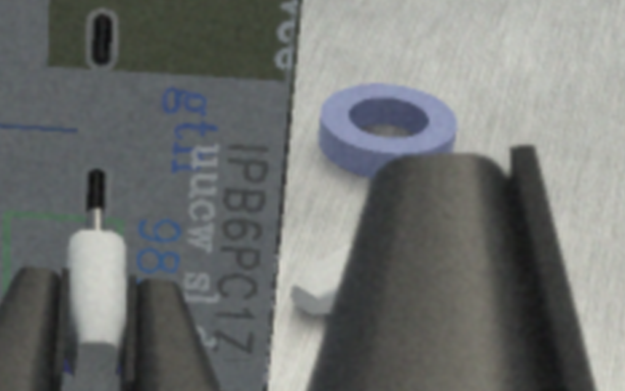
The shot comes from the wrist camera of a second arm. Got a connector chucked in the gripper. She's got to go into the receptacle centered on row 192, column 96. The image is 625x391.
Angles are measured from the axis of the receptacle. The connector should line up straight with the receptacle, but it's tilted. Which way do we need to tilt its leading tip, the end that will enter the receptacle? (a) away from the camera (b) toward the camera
a
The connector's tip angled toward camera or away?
toward
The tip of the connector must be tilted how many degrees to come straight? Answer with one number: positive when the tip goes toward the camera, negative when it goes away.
-1.7°
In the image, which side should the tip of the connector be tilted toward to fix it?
Right
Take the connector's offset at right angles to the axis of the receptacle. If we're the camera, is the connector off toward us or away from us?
toward us
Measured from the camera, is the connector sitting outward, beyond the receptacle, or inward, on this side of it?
Inward
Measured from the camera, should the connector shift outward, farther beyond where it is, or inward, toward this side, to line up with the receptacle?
Outward
